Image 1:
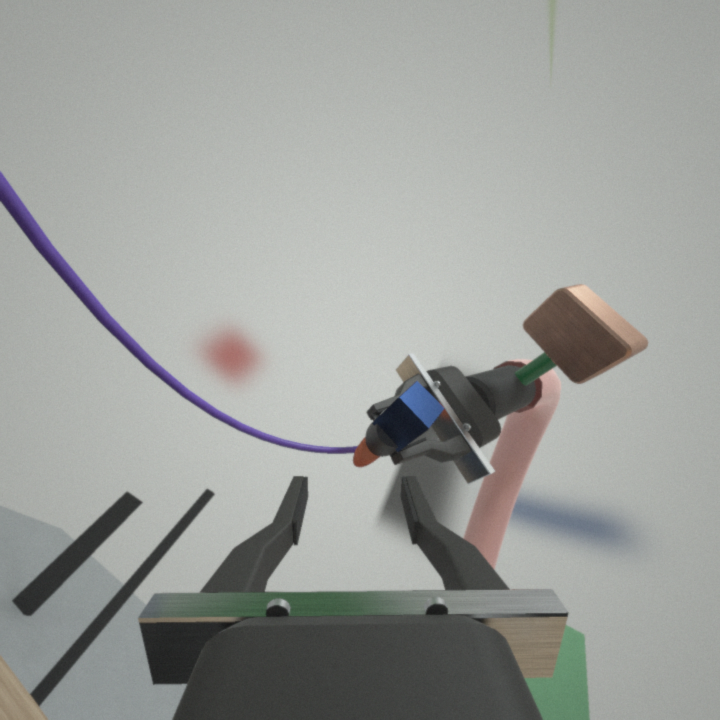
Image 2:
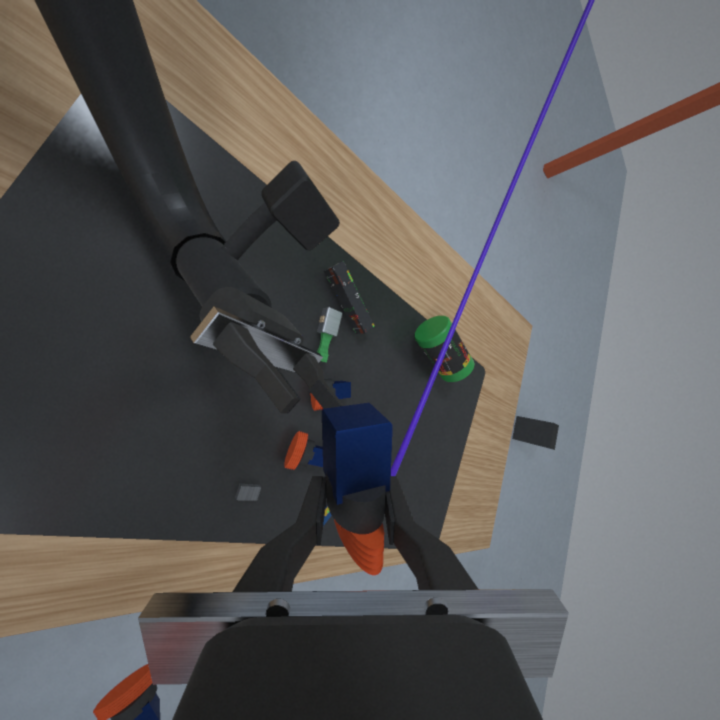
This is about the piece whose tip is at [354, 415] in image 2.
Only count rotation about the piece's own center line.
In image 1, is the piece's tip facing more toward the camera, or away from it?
Toward

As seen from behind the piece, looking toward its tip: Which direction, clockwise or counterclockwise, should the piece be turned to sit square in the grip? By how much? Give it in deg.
19.1 degrees counterclockwise

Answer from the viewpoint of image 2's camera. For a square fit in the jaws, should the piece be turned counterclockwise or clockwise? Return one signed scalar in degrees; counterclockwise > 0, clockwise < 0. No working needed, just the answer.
-19.1

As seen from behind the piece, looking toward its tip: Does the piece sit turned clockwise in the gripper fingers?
Yes
